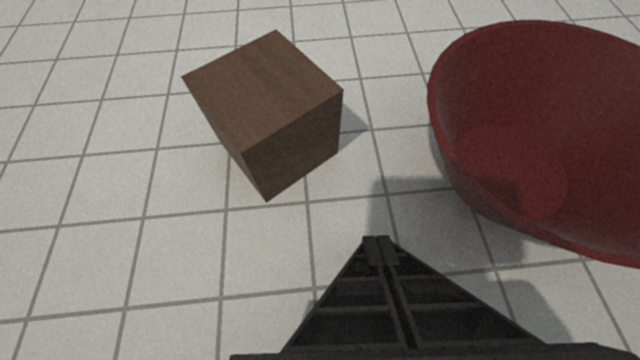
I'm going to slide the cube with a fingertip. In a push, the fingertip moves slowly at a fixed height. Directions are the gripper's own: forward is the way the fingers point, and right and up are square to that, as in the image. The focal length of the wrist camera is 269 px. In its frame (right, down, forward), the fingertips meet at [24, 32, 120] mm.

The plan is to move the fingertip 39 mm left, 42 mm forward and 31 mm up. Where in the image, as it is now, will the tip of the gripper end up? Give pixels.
[289, 154]

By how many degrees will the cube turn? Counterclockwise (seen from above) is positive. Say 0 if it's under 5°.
0

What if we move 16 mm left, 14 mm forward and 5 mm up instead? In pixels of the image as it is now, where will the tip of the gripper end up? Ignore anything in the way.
[335, 224]
